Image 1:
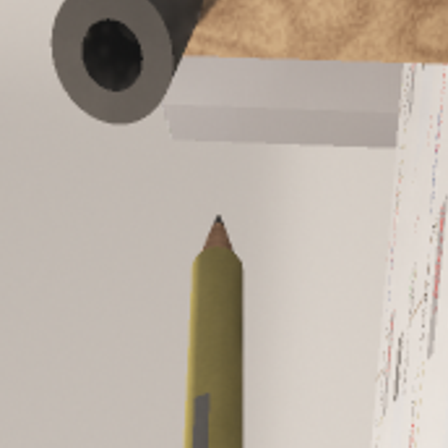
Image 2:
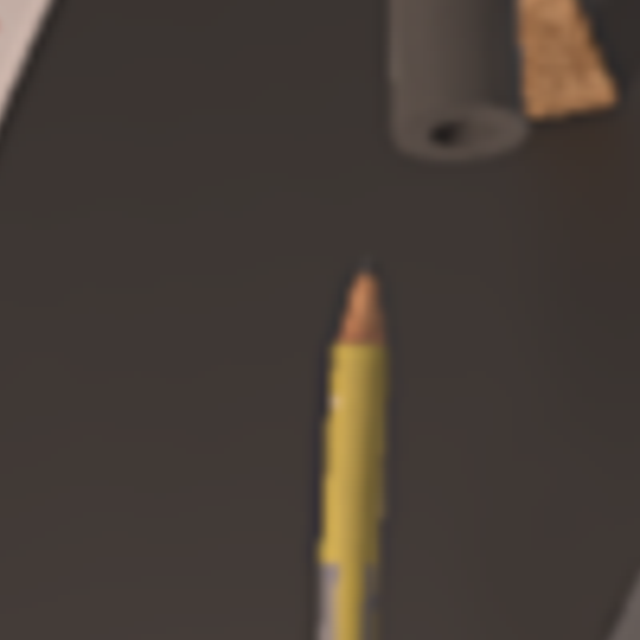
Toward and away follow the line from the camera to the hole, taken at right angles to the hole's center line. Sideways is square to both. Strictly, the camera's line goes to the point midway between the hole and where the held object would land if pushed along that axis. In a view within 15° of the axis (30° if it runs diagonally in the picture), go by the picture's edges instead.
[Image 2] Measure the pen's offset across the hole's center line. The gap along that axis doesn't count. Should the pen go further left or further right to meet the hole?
right
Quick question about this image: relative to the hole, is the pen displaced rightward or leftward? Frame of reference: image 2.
It's displaced leftward.
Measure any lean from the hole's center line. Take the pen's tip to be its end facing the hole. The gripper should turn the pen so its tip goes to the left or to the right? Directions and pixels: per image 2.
So the tip goes to the left.
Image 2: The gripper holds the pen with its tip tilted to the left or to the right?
The tip is tilted to the right.
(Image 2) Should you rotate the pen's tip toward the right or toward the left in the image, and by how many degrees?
Toward the left, 8°
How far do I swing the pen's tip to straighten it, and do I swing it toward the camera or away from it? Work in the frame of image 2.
7°, away from the camera
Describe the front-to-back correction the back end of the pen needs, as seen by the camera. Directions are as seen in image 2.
Leaning toward the camera
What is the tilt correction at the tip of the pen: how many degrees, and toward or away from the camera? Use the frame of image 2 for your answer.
7° away from the camera
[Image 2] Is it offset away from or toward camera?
Away
